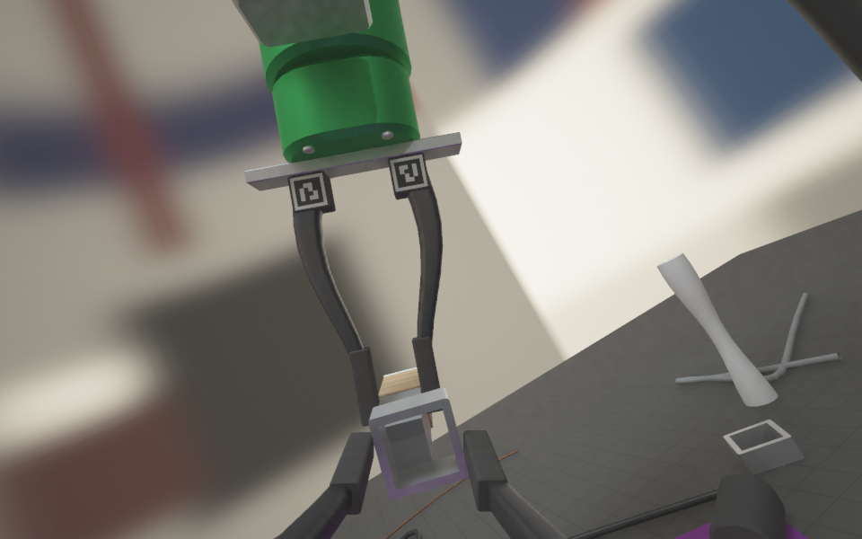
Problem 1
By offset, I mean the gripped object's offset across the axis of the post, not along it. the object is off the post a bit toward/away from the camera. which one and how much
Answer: toward, 6.6 mm
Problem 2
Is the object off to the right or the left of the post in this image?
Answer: The right
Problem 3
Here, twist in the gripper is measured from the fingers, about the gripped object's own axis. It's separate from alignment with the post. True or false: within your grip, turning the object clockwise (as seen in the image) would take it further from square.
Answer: False
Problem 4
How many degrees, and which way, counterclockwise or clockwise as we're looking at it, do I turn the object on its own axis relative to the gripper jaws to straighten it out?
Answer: 15 degrees clockwise
